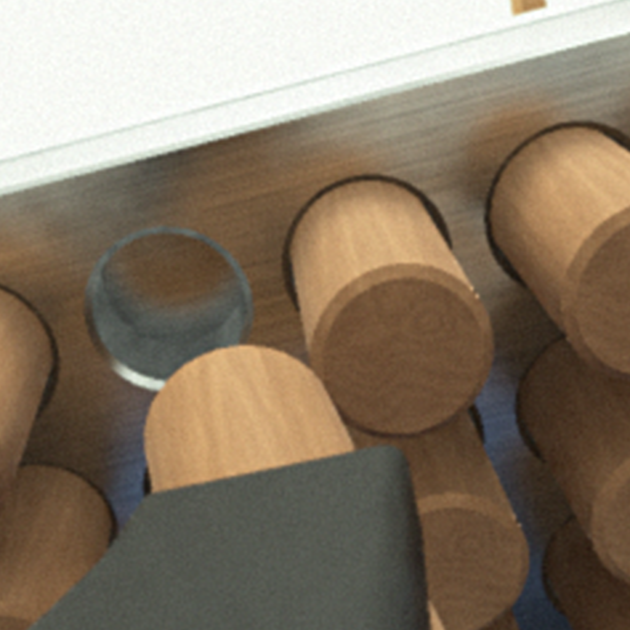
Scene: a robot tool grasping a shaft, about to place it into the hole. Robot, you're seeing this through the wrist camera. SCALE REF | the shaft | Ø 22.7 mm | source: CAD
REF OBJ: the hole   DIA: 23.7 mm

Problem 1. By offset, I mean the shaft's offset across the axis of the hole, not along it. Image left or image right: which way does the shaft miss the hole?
Image right

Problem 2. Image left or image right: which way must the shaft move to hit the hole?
Image left

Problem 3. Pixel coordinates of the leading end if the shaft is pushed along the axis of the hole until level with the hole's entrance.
(234, 302)

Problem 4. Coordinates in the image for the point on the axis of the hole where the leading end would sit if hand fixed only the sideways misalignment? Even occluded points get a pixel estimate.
(154, 442)

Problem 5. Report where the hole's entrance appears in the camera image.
(169, 311)

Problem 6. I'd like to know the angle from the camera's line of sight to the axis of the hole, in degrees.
18°

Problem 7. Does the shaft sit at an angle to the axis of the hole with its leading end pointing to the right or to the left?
Left

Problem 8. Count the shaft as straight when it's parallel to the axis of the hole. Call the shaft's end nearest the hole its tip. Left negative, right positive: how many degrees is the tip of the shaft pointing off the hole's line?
-8°

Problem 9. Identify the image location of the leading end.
(238, 430)

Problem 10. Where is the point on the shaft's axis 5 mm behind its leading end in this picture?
(245, 450)

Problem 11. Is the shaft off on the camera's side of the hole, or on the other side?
the camera's side

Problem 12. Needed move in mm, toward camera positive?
-2 mm

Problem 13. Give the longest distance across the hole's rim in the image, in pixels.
155 px

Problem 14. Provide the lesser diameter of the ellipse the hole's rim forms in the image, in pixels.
147 px

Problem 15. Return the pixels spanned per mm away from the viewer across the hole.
6.3

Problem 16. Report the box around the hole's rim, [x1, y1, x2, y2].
[92, 235, 245, 383]
